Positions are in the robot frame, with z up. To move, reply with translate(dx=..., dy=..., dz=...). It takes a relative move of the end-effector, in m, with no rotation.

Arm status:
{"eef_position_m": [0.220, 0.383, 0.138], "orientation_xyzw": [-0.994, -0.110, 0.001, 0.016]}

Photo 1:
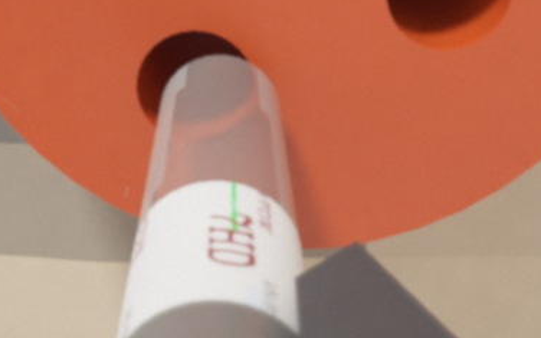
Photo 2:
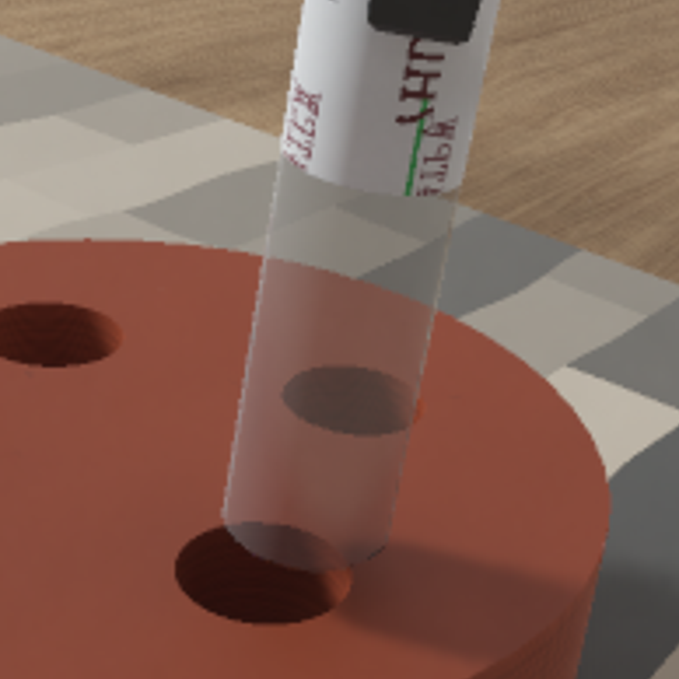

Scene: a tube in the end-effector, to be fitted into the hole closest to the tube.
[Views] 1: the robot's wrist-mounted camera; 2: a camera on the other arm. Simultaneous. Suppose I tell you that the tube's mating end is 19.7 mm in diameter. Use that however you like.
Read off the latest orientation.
[-0.994, -0.110, 0.001, 0.016]

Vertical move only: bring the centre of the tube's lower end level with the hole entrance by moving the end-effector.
translate(dx=0.000, dy=0.000, dz=-0.005)
